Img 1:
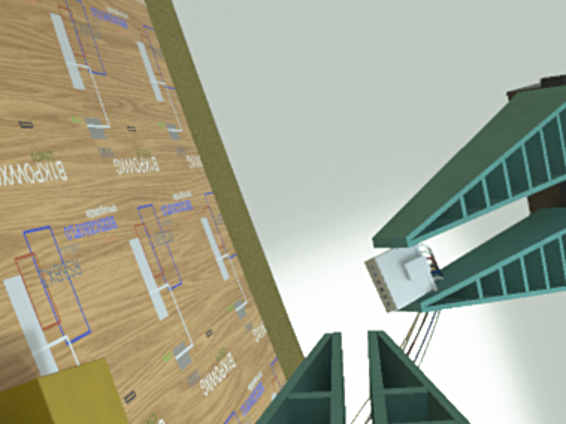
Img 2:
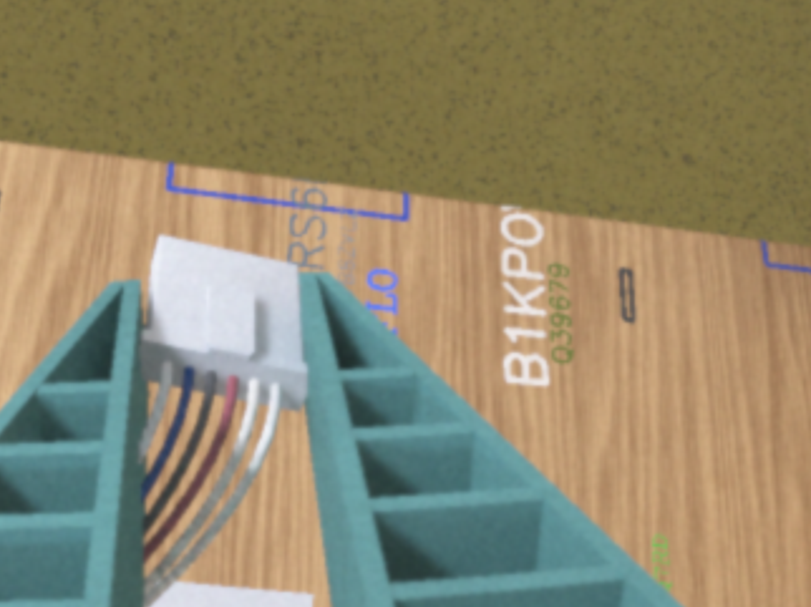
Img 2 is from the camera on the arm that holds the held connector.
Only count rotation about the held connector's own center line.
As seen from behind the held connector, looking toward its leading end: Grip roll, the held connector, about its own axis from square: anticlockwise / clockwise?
clockwise
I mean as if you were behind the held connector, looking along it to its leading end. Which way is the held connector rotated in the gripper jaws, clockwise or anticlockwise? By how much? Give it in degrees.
clockwise, 16°
